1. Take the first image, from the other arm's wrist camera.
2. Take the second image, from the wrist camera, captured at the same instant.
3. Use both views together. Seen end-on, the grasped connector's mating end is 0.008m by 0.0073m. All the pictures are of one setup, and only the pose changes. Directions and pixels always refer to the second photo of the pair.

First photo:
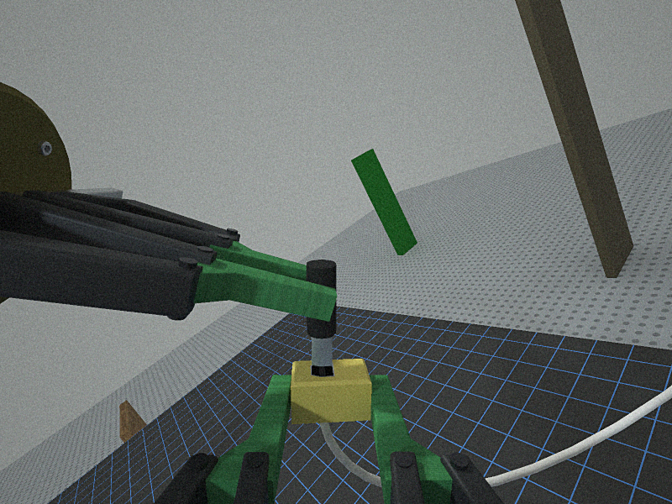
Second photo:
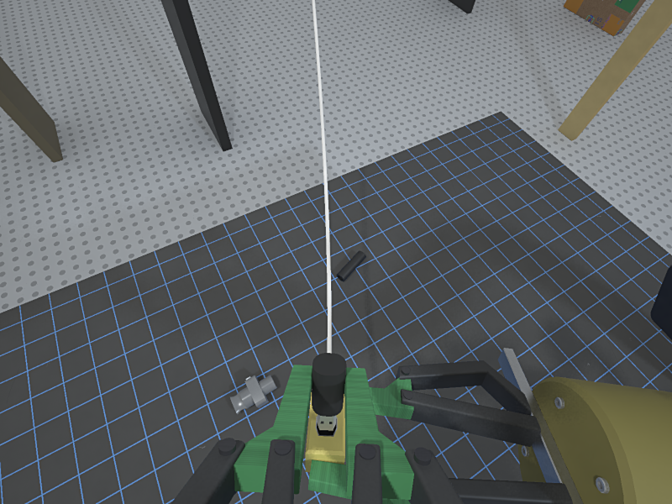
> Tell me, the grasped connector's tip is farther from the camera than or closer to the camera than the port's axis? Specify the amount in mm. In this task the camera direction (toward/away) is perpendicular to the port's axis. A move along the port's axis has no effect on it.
0.3 mm closer

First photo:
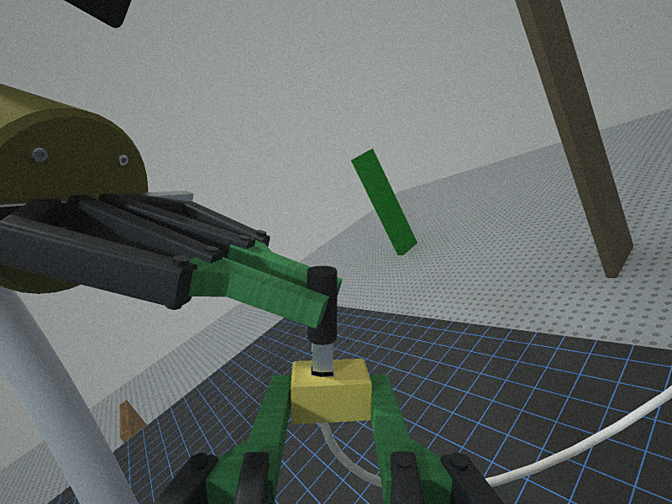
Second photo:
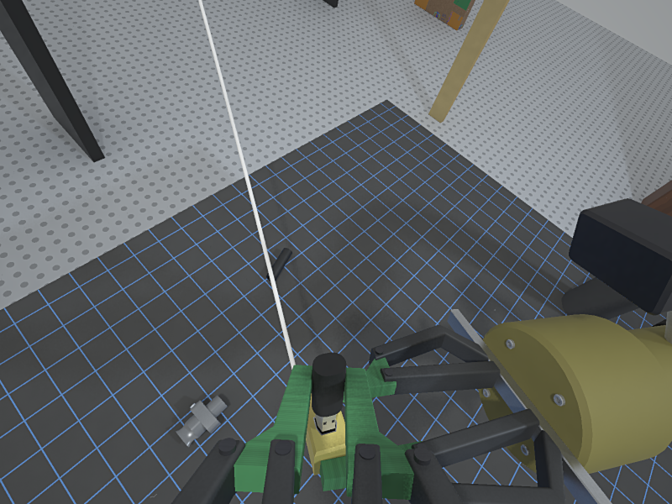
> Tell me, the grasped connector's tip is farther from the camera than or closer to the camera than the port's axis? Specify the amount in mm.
0.0 mm
